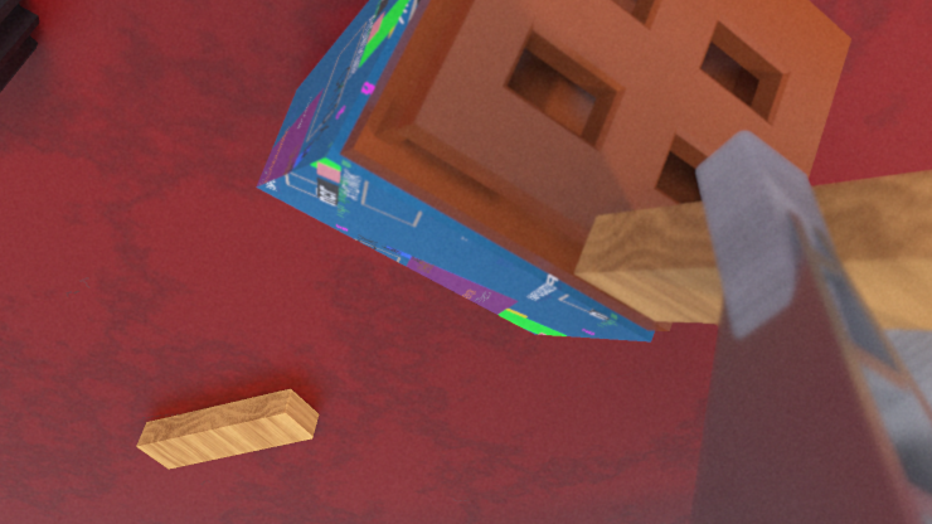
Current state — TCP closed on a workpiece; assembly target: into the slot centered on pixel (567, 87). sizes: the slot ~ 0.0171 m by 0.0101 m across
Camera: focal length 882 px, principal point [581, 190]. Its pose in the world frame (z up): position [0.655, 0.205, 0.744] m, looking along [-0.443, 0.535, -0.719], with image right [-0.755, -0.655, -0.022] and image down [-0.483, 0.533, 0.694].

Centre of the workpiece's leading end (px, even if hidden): [624, 269]
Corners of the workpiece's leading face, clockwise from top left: [596, 220], [670, 267], [652, 316], [575, 272]
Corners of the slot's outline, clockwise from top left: [535, 28], [620, 90], [598, 145], [509, 85]
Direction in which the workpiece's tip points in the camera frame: [-0.55, 0.10, 0.83]
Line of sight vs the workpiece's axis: 36.3°
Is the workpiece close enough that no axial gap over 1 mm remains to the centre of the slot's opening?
No
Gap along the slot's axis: 2.6 mm
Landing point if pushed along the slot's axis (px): [614, 269]
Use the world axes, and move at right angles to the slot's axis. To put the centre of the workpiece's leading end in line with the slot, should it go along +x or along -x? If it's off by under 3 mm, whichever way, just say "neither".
+x
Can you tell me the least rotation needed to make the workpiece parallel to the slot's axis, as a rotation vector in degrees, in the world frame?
[0, 0, 0]
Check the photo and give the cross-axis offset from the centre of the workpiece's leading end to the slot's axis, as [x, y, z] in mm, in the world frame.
[19.4, -10.7, -17.9]
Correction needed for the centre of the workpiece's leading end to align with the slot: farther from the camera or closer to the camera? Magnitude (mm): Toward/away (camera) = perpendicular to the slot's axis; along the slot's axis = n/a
Closer, 2.0 mm
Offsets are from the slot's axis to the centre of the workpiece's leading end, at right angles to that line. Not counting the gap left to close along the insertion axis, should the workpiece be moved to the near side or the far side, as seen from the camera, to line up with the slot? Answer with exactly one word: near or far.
near
